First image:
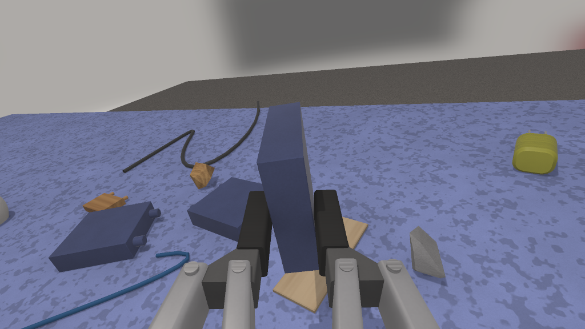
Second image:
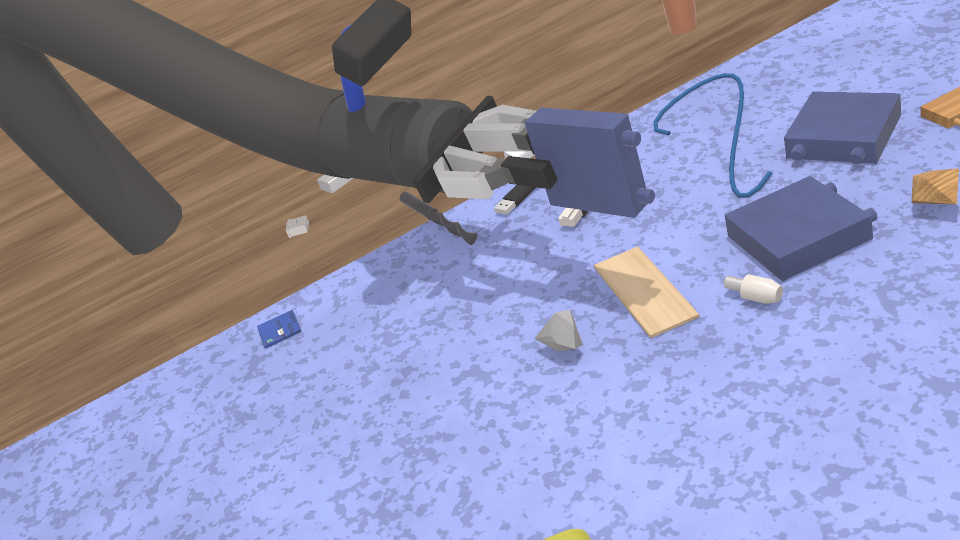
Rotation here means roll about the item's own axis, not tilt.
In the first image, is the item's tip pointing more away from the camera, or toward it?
Away

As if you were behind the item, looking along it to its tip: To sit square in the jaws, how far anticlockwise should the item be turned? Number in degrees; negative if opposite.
-8
